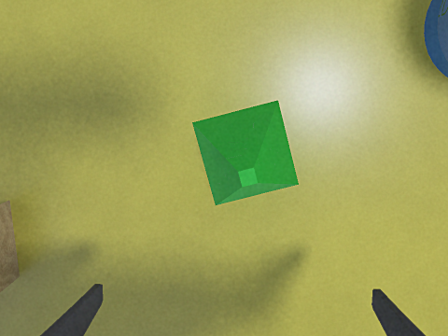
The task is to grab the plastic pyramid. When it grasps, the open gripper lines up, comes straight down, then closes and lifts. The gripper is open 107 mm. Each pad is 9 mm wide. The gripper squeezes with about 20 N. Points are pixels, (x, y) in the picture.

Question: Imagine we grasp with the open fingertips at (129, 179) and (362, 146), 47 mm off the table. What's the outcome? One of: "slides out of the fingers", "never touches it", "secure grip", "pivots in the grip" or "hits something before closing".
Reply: secure grip
